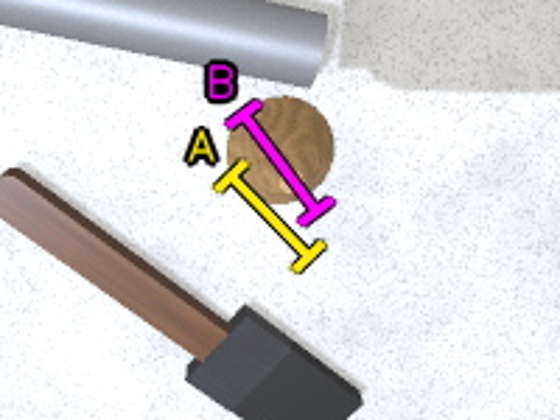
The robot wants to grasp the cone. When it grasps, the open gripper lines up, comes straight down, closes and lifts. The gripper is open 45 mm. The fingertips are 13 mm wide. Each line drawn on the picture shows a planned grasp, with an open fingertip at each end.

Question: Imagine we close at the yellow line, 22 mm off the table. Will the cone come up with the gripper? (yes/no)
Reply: no
